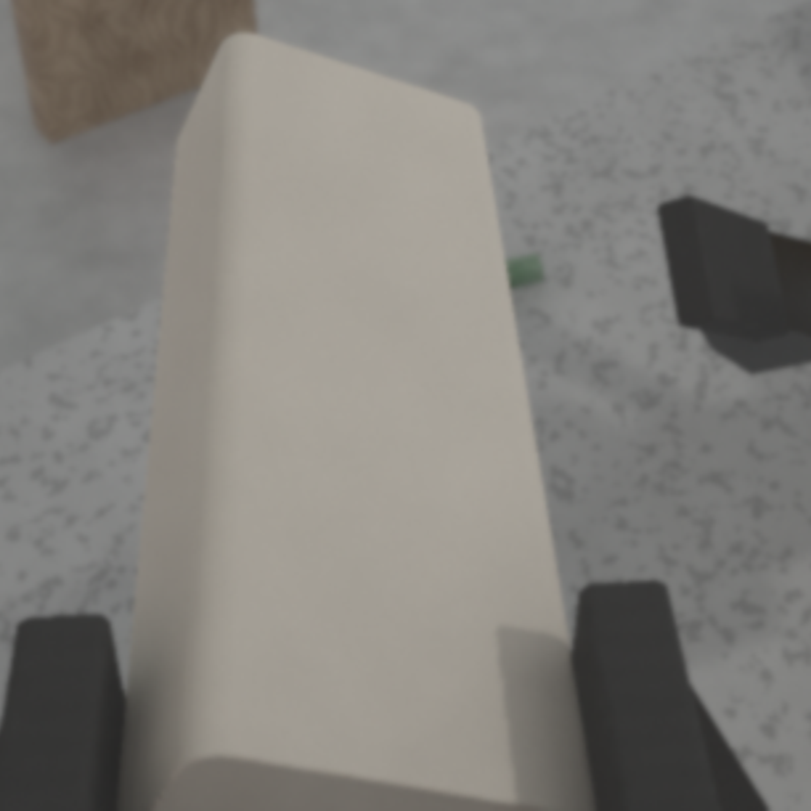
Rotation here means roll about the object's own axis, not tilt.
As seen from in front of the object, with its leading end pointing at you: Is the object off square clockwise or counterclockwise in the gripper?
Counterclockwise
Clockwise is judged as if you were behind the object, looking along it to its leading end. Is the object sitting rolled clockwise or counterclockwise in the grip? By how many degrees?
Clockwise, 24 deg
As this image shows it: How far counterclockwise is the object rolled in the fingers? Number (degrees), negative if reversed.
-24
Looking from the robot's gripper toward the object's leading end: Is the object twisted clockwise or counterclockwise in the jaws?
Clockwise
